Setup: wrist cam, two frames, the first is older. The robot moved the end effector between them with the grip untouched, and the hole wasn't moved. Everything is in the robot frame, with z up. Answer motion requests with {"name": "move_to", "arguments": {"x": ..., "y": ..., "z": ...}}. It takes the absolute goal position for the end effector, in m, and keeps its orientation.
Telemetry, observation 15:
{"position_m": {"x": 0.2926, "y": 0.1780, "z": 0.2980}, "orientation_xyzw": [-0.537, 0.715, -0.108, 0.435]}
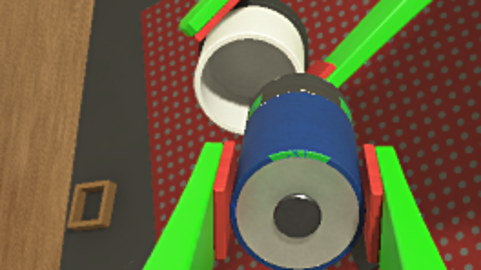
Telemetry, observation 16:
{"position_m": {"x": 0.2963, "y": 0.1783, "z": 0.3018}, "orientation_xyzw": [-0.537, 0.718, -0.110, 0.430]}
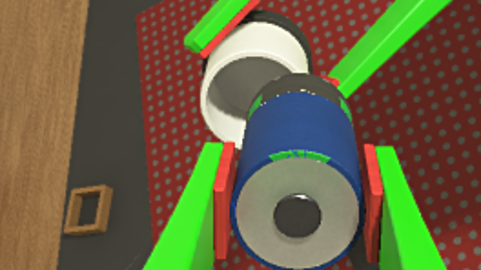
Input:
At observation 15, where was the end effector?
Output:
{"x": 0.2926, "y": 0.1780, "z": 0.2980}
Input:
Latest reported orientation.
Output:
[-0.537, 0.718, -0.110, 0.430]
